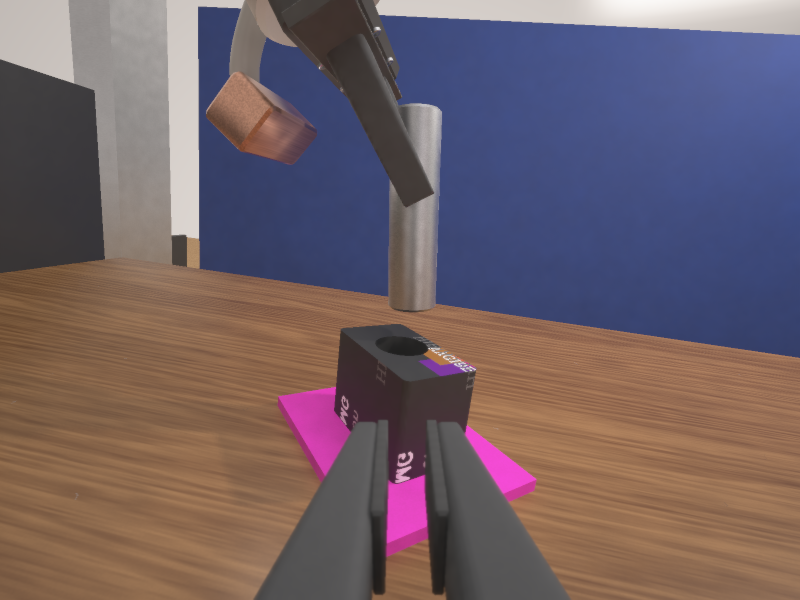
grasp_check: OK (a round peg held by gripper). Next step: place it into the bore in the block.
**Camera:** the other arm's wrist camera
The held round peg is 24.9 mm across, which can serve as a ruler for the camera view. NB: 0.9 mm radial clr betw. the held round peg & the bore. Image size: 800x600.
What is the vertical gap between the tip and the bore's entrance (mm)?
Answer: 15.6 mm
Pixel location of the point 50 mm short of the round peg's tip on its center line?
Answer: (413, 210)
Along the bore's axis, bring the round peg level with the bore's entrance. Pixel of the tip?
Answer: (408, 334)
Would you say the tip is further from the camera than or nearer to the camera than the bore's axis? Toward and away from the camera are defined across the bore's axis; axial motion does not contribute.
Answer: Further
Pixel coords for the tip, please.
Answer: (411, 307)
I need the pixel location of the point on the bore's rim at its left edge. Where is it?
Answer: (375, 342)
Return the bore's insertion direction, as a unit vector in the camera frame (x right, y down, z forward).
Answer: [-0.11, 0.97, 0.23]
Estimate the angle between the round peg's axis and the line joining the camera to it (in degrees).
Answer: 76 degrees
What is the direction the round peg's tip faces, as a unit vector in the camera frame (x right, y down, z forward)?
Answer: [-0.01, 0.98, 0.21]
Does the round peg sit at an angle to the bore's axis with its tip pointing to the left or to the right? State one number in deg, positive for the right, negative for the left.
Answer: +6
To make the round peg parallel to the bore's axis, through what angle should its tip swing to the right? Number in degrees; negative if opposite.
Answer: -6
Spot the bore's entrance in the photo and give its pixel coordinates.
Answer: (401, 345)
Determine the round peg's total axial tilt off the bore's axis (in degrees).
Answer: 6 degrees
